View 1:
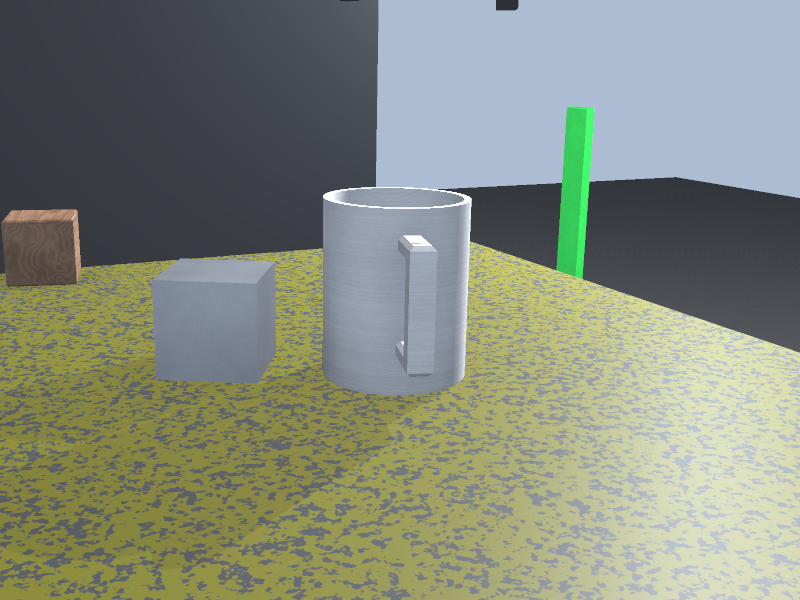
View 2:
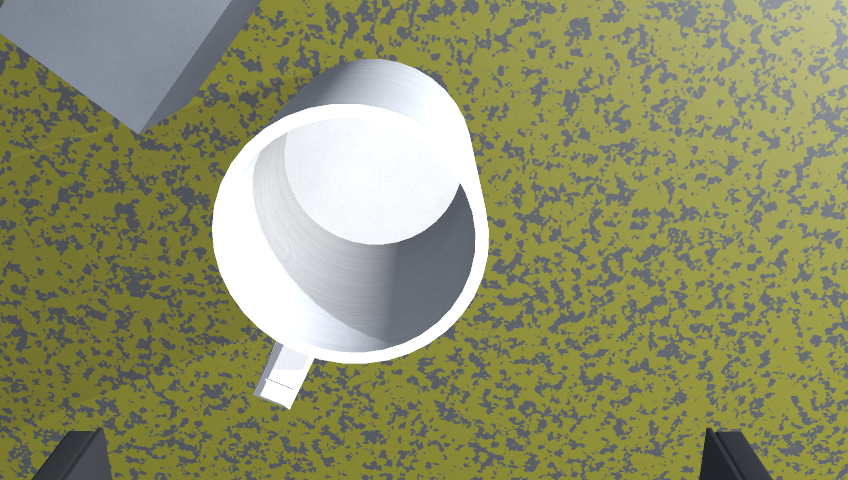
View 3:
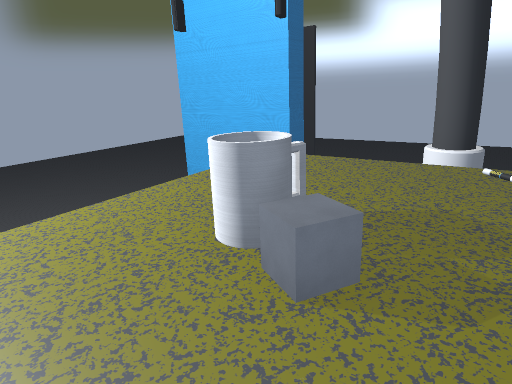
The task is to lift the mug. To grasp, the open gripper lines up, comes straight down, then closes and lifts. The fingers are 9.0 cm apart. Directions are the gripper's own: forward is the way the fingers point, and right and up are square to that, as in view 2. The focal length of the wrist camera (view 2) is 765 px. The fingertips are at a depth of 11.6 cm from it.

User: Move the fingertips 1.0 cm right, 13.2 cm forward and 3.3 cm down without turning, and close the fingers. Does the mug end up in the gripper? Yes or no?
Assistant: No

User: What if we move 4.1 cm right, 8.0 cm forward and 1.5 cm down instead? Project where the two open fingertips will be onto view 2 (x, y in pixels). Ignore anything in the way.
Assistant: [400, 317] and [752, 316]

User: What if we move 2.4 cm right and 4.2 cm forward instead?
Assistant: [308, 331] and [751, 330]

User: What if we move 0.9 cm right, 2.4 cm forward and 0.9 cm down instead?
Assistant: [217, 419] and [702, 419]
